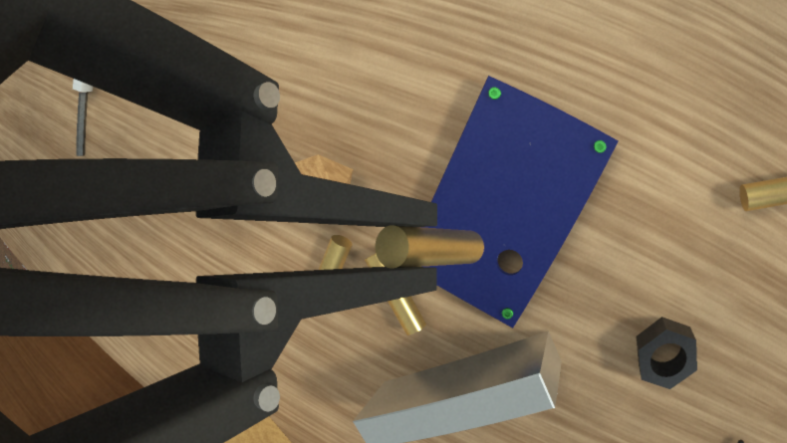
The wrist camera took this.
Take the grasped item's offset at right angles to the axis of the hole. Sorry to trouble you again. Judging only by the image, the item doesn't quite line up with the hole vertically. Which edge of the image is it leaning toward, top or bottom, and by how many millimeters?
Top, 16.4 mm

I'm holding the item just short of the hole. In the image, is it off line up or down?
up

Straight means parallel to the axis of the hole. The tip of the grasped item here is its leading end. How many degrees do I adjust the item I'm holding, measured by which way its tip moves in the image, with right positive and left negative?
-15.8°

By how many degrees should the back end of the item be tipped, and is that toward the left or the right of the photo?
15.8°, toward the right.

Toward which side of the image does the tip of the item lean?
Right

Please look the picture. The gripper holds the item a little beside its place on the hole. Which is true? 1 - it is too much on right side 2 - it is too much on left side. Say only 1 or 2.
2

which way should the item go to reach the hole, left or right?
right

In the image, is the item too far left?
Yes

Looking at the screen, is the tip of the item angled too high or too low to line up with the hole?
Too low

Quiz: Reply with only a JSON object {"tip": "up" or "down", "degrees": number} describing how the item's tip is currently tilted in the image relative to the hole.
{"tip": "down", "degrees": 12.9}

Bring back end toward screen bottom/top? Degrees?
Toward screen bottom, 12.9°
